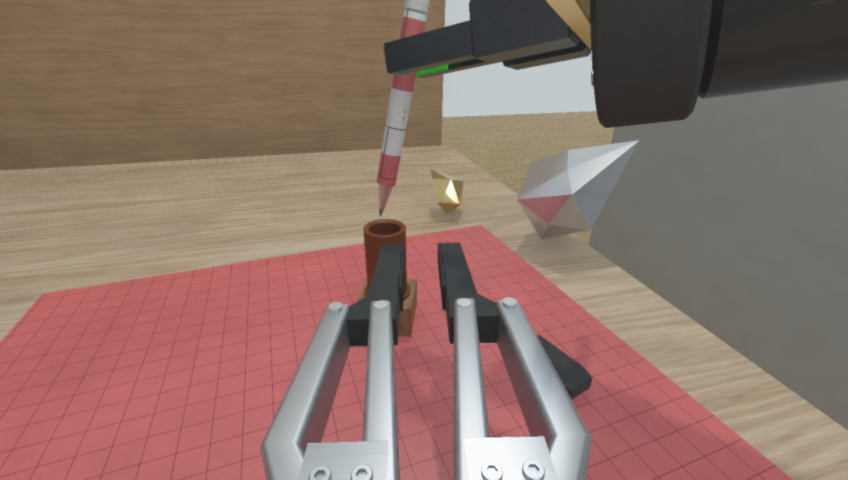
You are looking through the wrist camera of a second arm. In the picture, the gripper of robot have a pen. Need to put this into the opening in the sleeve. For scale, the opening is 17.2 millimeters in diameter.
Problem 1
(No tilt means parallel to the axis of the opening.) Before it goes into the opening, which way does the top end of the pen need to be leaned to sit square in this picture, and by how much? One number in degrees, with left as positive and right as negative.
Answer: 12°
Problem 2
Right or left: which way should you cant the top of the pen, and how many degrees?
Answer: Left, 12 degrees
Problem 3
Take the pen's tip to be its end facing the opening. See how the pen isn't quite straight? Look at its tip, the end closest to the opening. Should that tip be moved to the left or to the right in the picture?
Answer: Right
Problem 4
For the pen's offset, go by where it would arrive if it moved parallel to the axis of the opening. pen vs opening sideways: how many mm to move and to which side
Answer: 2.0 mm, right
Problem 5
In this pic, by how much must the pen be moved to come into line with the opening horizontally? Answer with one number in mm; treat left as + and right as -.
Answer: -2.0 mm
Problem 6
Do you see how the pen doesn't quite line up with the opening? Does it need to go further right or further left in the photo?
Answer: It needs to go further right.
